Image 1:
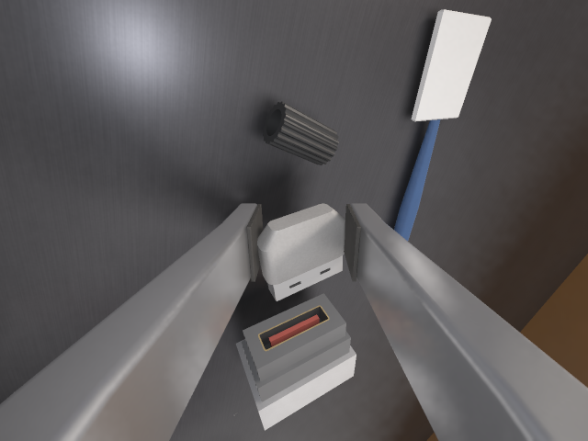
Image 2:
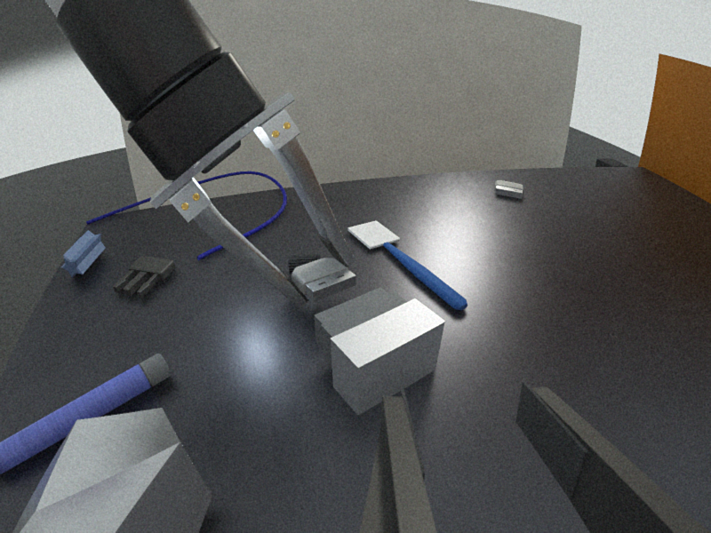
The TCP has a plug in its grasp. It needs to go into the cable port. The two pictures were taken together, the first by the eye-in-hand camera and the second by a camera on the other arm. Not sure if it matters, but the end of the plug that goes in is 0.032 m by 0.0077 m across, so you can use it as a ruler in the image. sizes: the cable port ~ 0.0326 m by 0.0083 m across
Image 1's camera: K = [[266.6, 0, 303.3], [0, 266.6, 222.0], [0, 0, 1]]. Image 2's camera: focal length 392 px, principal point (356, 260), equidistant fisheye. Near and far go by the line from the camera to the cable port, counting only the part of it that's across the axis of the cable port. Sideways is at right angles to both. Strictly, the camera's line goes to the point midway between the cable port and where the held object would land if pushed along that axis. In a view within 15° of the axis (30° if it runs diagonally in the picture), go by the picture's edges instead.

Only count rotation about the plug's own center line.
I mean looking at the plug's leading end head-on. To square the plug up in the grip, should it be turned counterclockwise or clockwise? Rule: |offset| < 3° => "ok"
Counterclockwise
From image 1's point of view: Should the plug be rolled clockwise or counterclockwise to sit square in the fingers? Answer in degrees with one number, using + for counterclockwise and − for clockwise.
-29
